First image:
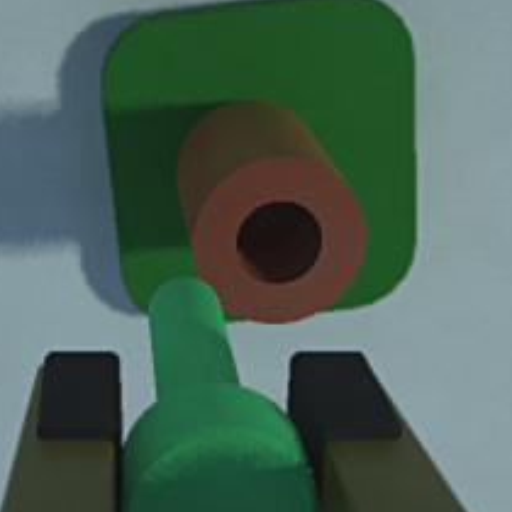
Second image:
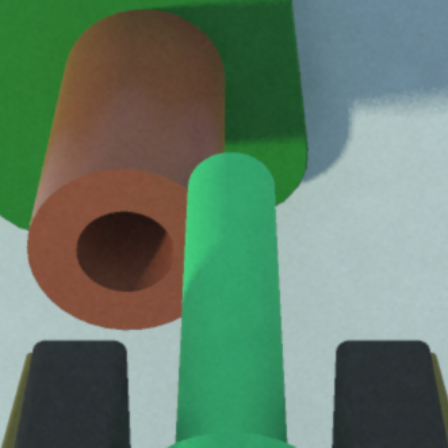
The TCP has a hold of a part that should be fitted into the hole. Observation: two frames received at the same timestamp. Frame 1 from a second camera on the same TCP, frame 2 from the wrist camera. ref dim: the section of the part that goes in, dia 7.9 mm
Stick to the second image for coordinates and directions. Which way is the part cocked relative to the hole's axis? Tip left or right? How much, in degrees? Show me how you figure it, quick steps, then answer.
Tip at (231, 185)
30 mm back along its center line: (231, 430)
If it were straight, that would be at (231, 430)
The difference has a component of 0.0 px left
At about 13.99 px/mm, that's 0.0 / 13.99 = 0.0 mm
Its rear end leans asin(0.0 / 30) = 0° that way
So: 0 deg
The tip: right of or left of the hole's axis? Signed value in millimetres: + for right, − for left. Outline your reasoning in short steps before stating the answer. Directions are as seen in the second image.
Tip at (231, 185), hole at (125, 252)
Gap along the axis ≈ 0.2 mm
Pushed straight in, it lands at (231, 184)
Its miss has a component of 101.9 px right
Scale that way ≈ 10.76 px/mm
Offset = 101.9 / 10.76 = 9.5 mm
So: 9.5
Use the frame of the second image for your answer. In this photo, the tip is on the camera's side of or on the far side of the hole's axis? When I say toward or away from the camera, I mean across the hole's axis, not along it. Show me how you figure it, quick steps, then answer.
The second image: tip at (231, 185), hole at (125, 252)
The first image: tip at (183, 310), hole at (279, 243)
Let g be the gap along the axis, d the offset away from the second image's camera, and s the offset to the right in the second image
s ≈ 9.5 mm
In the second image it looks -6.8 mm out along the axis: 0.61 g + 0.79 d - 0.05 s = -6.8
In the first image it looks 2.3 mm out along the axis: 0.32 g - 0.82 d - 0.47 s = 2.3
Solving: g = 0.2 mm, d = -8.2 mm
So: Camera's side
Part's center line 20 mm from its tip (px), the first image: (196, 381)
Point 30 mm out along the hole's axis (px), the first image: (324, 345)
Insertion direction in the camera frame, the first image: [0.00, -0.44, 0.90]
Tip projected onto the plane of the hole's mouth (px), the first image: (183, 309)
